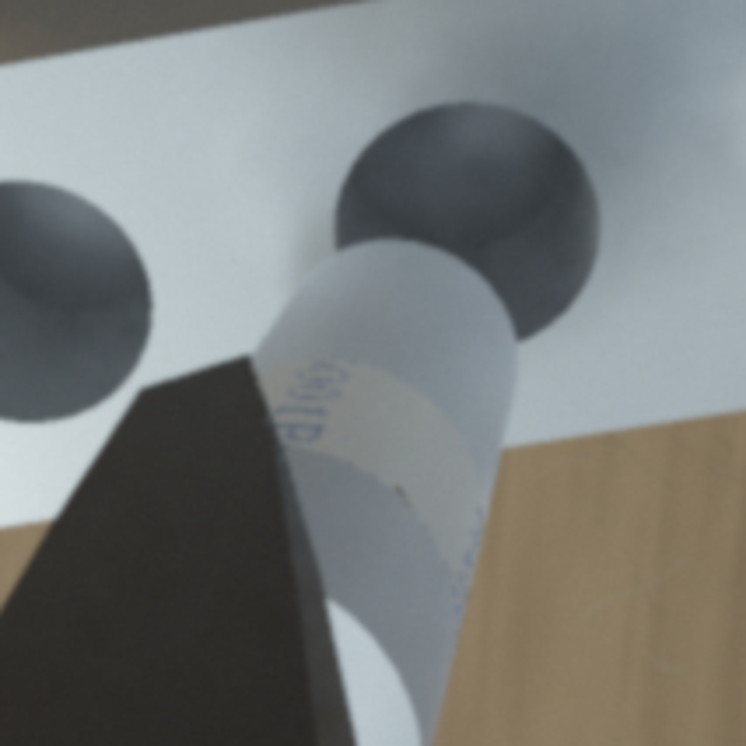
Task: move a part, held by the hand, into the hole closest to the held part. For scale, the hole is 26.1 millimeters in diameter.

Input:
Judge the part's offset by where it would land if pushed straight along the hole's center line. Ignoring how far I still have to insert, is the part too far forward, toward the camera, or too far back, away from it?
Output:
It's too far back.
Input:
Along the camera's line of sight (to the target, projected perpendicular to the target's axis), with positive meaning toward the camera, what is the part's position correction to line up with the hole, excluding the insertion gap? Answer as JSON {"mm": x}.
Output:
{"mm": 9.0}
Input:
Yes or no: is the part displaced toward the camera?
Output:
No
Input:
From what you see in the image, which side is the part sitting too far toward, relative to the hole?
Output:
The left
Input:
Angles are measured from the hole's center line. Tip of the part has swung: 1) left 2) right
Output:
2
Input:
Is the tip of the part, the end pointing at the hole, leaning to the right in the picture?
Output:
Yes
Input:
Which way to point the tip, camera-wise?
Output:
Toward the camera.
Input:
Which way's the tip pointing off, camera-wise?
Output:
Away from the camera.
